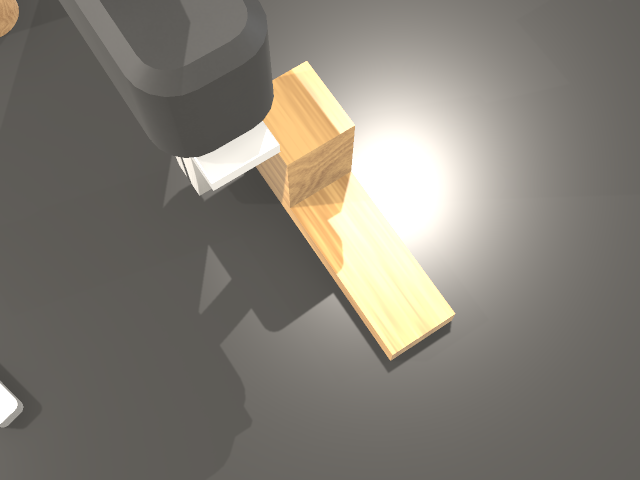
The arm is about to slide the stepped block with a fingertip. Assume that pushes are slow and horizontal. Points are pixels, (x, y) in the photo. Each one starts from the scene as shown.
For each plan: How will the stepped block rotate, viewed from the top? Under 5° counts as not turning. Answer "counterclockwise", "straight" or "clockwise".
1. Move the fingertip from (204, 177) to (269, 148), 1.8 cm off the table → clockwise
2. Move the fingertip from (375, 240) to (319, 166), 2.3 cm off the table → straight
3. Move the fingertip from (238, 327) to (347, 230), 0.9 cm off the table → counterclockwise
